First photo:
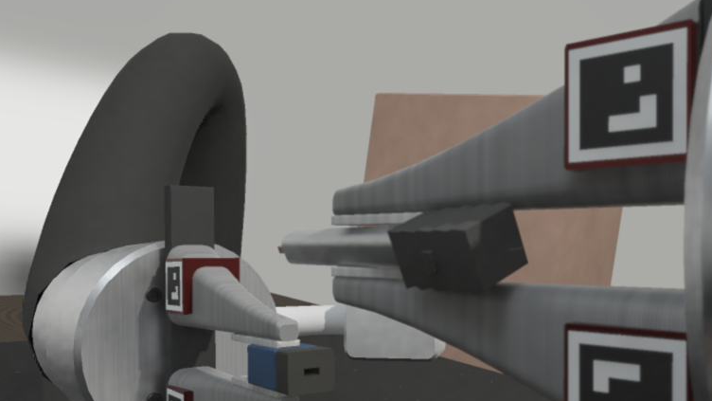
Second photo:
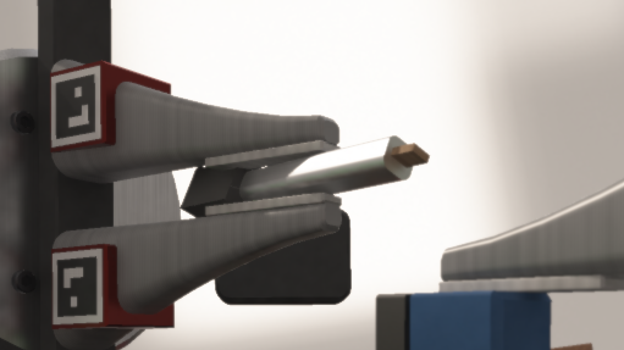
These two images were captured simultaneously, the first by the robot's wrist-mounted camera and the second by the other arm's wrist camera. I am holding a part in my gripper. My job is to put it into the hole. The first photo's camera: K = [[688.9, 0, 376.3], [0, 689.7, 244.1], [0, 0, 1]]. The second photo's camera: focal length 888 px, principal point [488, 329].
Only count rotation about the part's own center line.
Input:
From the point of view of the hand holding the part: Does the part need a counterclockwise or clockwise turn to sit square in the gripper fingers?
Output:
clockwise
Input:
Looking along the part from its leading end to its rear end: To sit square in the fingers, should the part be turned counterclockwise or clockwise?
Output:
counterclockwise
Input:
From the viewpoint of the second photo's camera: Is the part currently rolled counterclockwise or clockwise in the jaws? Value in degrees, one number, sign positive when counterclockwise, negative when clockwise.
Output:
-23
